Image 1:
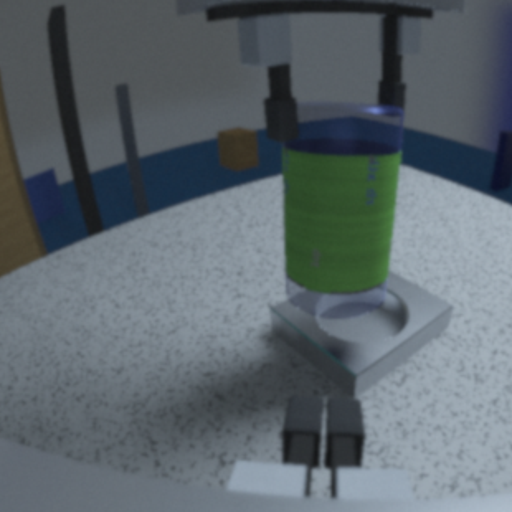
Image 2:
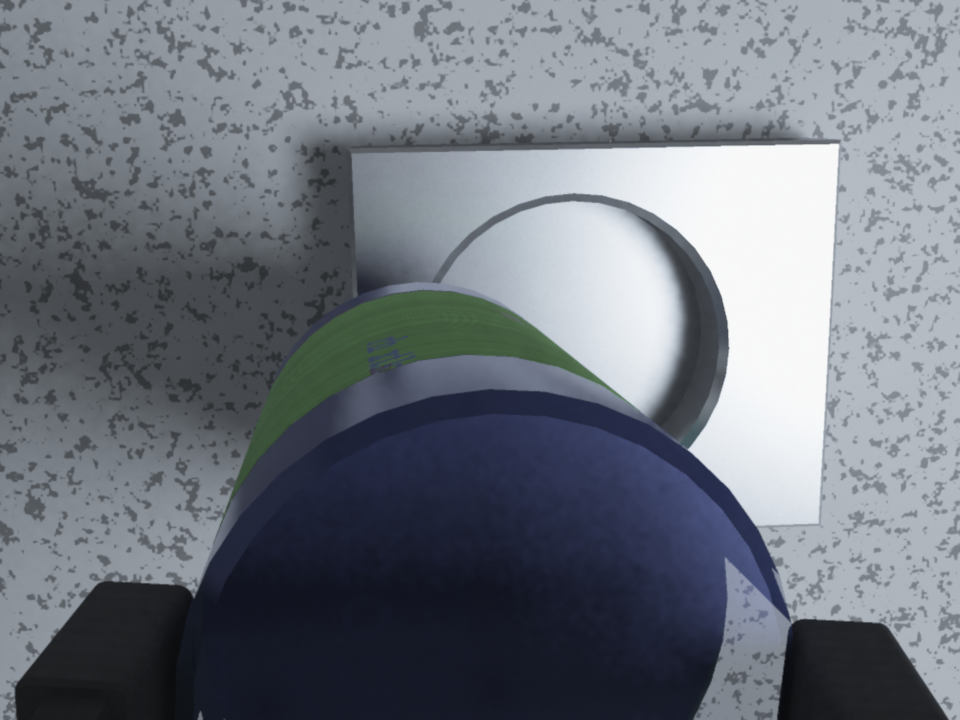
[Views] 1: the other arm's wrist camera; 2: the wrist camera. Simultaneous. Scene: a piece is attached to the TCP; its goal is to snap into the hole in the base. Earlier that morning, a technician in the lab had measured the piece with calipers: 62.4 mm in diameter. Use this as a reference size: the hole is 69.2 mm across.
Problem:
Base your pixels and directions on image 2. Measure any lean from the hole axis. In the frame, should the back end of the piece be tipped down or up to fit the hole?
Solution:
down
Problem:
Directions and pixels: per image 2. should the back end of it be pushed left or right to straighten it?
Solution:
left
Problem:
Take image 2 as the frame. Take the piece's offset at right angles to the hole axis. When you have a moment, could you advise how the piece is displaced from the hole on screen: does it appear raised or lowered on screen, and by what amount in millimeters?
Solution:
Lowered, 9.0 mm
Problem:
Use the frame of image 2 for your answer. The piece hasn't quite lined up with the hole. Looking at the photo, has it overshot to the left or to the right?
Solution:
It has overshot to the left.
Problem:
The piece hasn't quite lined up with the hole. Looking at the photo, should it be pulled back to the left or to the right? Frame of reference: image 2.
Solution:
It should be pulled back to the right.
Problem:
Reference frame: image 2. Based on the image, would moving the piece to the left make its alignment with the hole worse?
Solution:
Yes
